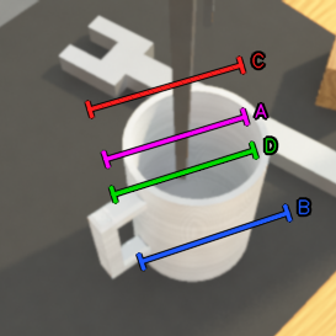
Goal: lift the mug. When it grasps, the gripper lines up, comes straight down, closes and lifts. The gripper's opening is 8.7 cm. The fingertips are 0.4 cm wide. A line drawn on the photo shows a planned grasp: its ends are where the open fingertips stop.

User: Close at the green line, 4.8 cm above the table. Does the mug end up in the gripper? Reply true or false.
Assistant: true
